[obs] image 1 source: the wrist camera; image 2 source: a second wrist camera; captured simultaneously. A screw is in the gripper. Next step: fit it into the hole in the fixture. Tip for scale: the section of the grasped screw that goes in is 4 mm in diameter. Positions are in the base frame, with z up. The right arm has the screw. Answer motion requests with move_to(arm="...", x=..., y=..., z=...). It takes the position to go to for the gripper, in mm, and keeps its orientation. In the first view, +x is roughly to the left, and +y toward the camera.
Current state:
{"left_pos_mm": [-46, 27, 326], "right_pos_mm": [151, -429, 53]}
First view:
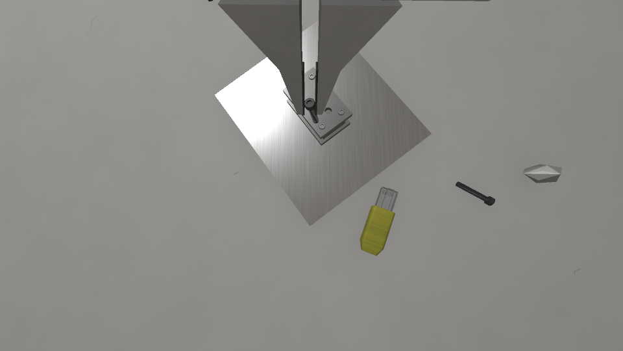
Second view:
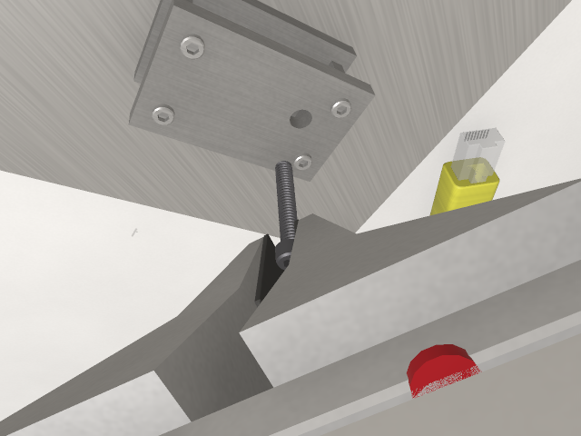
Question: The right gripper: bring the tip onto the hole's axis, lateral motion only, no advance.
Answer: move_to(arm="right", x=144, y=-438, z=53)
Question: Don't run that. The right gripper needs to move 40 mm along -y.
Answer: move_to(arm="right", x=151, y=-469, z=53)
